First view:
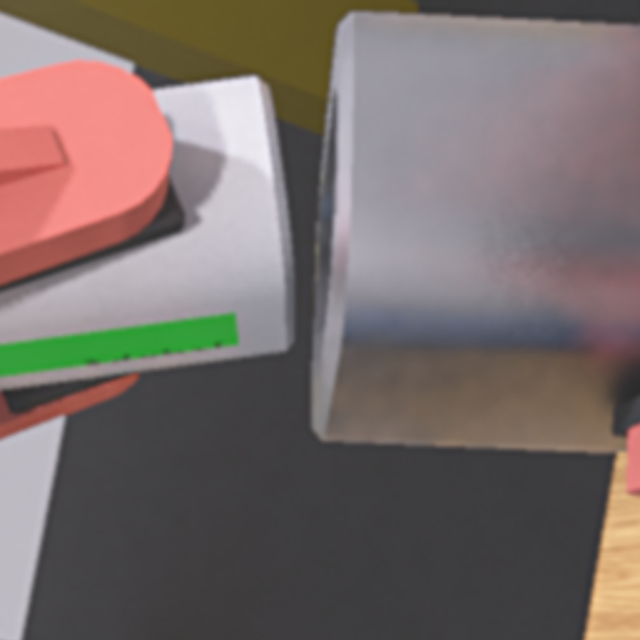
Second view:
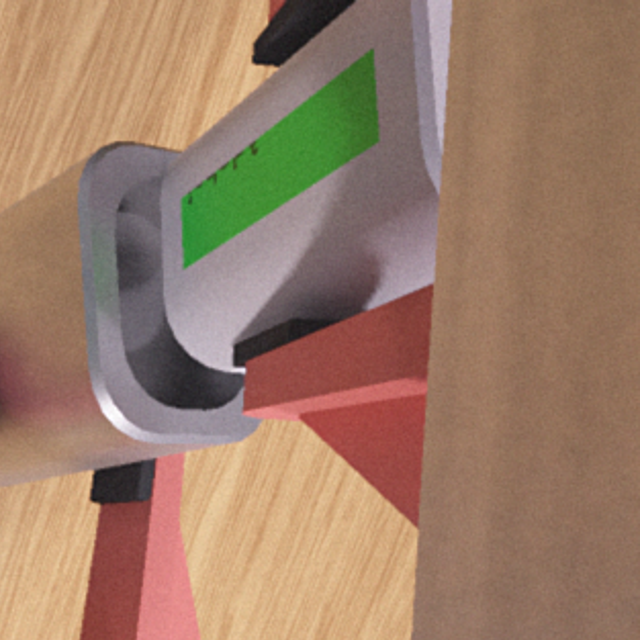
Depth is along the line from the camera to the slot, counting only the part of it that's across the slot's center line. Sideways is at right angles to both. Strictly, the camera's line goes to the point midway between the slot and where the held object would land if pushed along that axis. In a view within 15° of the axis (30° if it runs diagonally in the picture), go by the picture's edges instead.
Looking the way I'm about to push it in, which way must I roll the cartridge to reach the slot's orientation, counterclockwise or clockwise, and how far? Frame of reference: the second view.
Counterclockwise, 4°.

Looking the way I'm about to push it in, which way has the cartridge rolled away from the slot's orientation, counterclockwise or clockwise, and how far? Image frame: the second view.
Clockwise, 4°.

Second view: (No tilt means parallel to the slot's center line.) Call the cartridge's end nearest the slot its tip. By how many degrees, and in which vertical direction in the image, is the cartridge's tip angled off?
6° down

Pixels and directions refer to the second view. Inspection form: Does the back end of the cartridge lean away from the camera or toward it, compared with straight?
The back end leans 8° toward the camera.

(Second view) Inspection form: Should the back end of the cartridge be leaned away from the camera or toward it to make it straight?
The back end should be leaned 8° away from the camera.

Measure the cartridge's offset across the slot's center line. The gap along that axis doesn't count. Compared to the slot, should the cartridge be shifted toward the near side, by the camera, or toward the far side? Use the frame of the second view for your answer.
Toward the near side, 4.6 mm.

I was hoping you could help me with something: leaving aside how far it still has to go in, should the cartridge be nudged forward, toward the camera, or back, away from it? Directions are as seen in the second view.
forward

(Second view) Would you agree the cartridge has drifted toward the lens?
No

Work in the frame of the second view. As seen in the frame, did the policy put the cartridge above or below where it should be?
Above

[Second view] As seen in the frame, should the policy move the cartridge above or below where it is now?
Below
